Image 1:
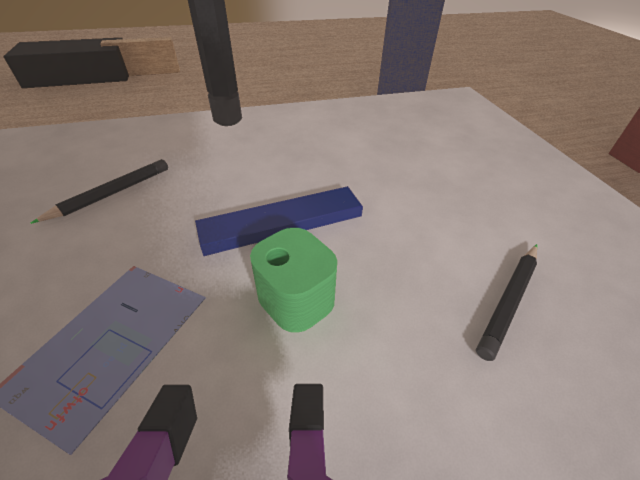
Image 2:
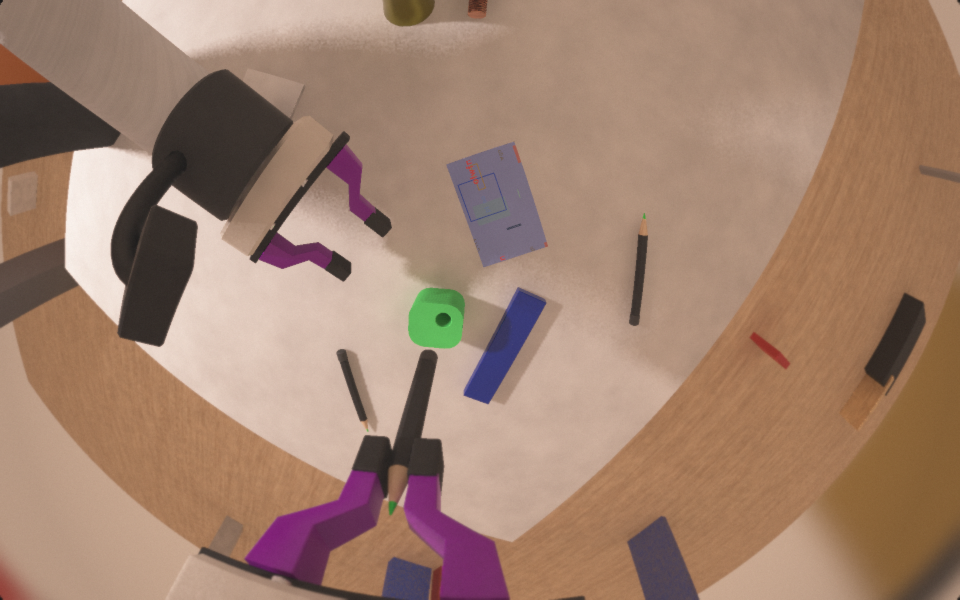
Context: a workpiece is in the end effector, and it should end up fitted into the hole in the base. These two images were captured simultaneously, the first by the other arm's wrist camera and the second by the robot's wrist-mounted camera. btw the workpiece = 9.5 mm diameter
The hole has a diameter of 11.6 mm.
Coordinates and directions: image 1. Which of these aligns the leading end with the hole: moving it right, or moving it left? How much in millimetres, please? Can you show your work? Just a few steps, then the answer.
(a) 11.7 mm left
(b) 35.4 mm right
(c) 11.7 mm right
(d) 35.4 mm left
Leading end at [228, 120], hole at [277, 256]
Gap along the axis ≈ 76.9 mm
Pushed straight in, it lands at [255, 270]
Its miss has a component of 24.0 px left
Scale that way ≈ 2.05 px/mm
Offset = 24.0 / 2.05 = 11.7 mm
=> c
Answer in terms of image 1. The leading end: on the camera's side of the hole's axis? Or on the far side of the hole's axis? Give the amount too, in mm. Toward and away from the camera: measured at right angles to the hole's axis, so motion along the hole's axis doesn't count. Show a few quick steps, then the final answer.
Image 1: leading end at [228, 120], hole at [277, 256]
Image 2: leading end at [429, 356], hole at [443, 320]
Let g be the gap along the axis, d the offset away from image 1's camera, and s the offset to the right in image 1
s ≈ -11.7 mm
In image 1 it looks 46.4 mm out along the axis: 0.68 g + 0.74 d + 0.04 s = 46.4
In image 2 it looks -3.0 mm across the axis (right is positive): 0.95 d - 0.32 s = -3.0
Solving: g = 76.6 mm, d = -7.1 mm
=> camera's side, 7.1 mm
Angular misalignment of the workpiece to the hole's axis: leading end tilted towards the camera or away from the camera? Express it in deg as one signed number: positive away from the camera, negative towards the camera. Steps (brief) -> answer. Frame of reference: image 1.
Leading end at [228, 120]
30 mm back along its center line: [209, 15]
If it were straight, that would be at [209, 15]
The difference has a component of 0.0 px towards the camera
At about 0.92 px/mm, that's 0.0 / 0.92 = 0.0 mm
Its tail end leans asin(0.0 / 30) = 0° that way
=> 0
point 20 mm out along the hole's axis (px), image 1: [274, 227]
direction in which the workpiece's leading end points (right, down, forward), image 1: [-0.02, 0.71, 0.70]
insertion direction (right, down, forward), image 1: [-0.02, 0.71, 0.70]
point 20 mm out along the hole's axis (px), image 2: [440, 332]
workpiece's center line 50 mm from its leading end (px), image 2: [413, 417]
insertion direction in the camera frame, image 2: [0.00, -0.36, 0.93]
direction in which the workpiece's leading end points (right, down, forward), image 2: [0.00, -0.36, 0.93]
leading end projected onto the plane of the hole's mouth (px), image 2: [443, 302]
